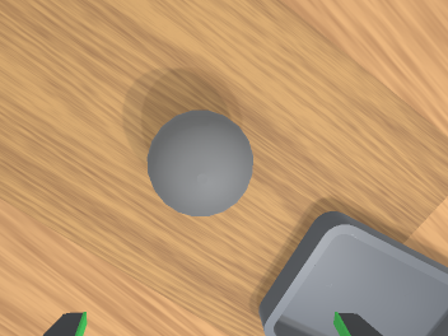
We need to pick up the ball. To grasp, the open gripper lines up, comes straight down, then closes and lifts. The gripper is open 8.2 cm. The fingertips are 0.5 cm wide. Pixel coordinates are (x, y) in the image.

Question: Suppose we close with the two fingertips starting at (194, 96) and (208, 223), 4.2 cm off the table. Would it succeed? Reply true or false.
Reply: true
